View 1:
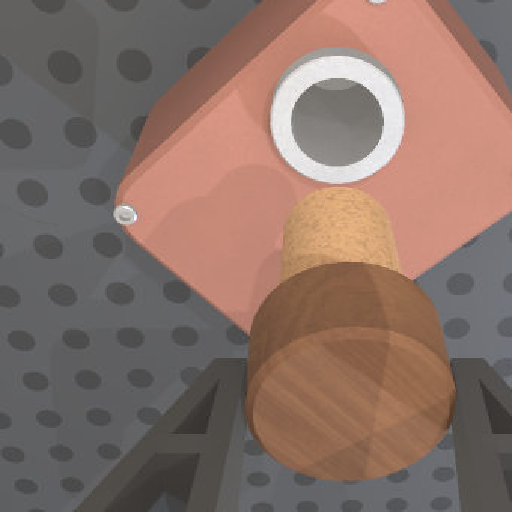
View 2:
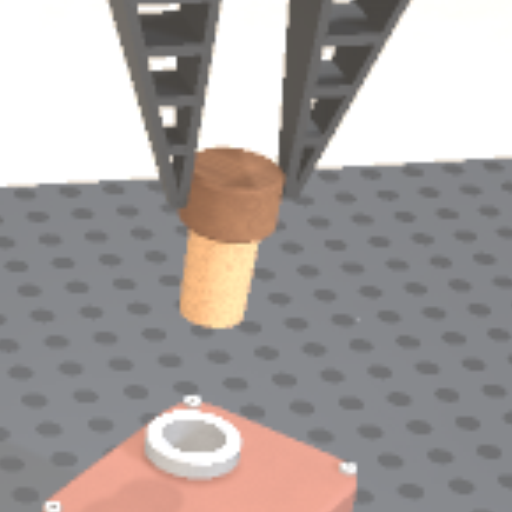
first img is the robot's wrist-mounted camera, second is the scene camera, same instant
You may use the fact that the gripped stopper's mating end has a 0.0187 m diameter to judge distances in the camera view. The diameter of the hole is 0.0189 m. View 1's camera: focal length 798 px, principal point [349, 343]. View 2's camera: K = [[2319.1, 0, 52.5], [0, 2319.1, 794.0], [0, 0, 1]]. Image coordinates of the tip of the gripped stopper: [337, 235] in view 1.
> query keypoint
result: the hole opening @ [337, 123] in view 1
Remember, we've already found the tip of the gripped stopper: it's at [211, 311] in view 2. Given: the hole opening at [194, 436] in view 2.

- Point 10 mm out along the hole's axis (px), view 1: [338, 145]
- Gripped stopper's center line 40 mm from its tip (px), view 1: [350, 402]
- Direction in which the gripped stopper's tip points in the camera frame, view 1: [-0.05, -0.63, 0.77]
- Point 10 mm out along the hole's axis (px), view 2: [198, 406]
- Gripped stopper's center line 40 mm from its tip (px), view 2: [234, 176]
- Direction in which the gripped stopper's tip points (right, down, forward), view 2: [-0.11, 0.75, 0.65]
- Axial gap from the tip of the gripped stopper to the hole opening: 41 mm
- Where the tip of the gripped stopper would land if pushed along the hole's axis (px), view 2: [193, 438]
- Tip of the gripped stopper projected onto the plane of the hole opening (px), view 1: [334, 129]
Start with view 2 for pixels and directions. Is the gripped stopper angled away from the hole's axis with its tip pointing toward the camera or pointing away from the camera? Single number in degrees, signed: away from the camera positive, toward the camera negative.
-1
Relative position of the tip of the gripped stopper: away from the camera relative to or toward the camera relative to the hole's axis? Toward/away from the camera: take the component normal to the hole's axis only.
Toward
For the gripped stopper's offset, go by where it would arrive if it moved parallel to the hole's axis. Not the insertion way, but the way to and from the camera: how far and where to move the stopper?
1 mm farther from the camera
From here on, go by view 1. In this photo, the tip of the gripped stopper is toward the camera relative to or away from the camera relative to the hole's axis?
Away
